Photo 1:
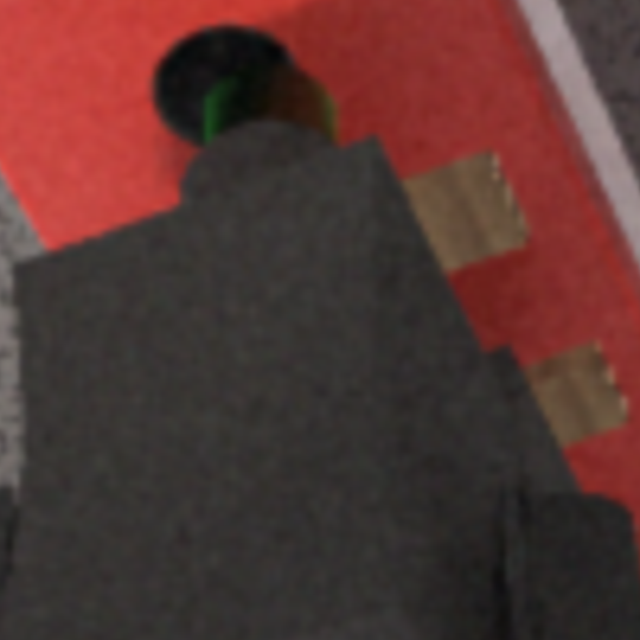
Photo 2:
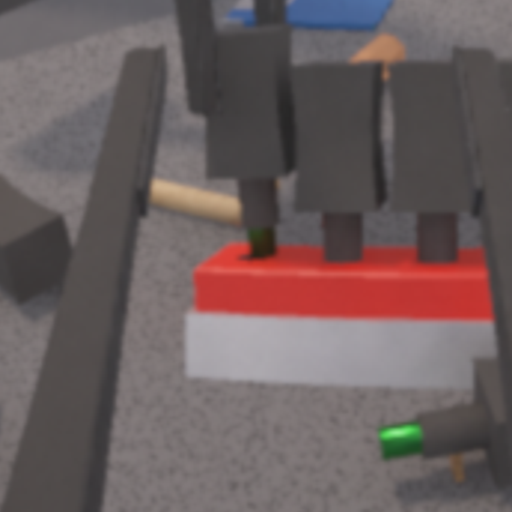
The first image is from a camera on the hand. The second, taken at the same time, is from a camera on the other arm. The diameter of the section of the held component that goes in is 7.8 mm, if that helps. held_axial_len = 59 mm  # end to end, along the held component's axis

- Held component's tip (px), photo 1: (270, 116)
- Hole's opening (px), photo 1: (226, 87)
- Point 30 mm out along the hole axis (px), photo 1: (268, 406)
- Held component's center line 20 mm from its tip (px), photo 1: (271, 319)
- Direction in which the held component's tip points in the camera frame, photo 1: [0.00, -0.59, 0.81]
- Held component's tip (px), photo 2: (263, 254)
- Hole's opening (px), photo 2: (252, 257)
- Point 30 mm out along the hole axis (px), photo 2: (248, 144)
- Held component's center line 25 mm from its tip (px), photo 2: (255, 162)
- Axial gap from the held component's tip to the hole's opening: 0.4 mm
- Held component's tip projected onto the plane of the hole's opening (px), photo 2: (263, 256)
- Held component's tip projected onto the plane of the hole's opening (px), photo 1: (269, 112)

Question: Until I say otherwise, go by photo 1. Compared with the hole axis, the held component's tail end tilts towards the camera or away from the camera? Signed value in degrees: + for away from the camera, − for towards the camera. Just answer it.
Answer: -1

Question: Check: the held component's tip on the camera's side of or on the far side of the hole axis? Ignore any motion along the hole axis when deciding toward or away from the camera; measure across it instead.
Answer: Far side

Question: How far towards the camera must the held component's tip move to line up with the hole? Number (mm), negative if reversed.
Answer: +2.1

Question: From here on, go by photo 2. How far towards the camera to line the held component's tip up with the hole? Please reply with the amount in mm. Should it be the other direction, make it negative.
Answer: +0.8

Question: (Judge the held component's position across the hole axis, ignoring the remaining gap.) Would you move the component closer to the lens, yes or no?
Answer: Yes

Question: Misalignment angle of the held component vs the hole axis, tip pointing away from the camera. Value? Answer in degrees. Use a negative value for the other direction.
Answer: +3

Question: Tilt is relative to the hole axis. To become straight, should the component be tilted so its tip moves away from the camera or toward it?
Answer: It should be tilted so its tip moves toward the camera.
